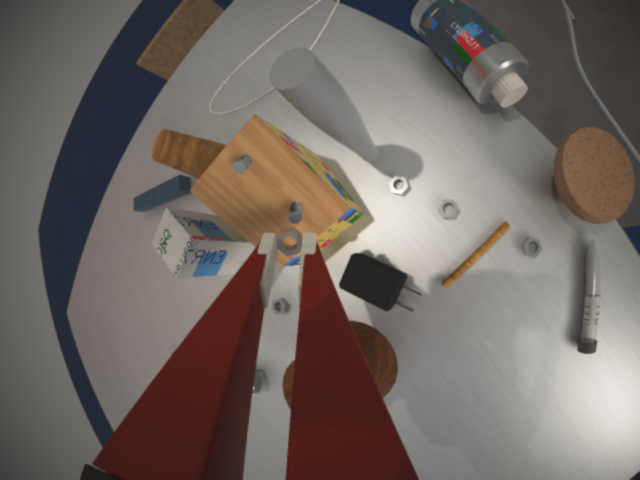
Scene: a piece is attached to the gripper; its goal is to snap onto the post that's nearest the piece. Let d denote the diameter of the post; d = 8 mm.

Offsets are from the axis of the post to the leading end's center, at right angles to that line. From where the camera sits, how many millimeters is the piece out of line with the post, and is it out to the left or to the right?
1.4 mm, to the left

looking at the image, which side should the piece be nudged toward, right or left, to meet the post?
right

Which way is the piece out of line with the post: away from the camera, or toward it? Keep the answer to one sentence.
It is out of line away from the camera.

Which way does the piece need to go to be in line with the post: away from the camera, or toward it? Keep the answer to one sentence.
It needs to go toward the camera.
